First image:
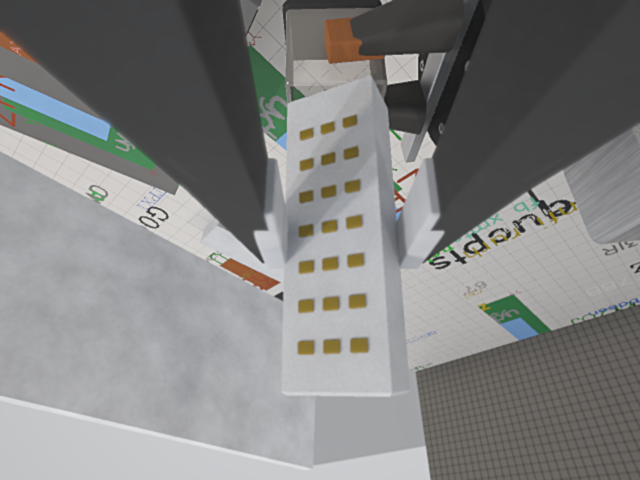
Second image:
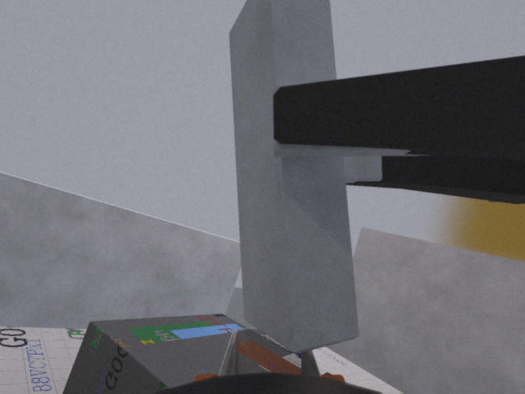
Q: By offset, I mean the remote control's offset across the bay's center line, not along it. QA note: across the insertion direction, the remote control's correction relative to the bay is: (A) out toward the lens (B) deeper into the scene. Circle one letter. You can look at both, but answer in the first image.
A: B
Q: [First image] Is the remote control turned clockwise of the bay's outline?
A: No.
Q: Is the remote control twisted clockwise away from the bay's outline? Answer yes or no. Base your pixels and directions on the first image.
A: No
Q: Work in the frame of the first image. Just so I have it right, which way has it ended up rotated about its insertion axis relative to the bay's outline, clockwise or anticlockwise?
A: Anticlockwise
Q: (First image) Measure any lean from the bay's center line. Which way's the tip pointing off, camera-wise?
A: Toward the camera.
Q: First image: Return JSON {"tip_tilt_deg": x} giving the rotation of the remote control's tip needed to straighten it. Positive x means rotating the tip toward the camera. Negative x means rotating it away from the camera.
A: {"tip_tilt_deg": -3}
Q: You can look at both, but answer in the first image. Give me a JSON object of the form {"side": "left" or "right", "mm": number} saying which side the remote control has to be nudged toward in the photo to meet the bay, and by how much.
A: {"side": "left", "mm": 1.0}
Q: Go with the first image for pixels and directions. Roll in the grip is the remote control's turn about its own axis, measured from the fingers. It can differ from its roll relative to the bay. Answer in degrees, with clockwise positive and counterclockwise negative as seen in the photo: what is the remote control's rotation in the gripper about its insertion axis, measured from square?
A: -26°
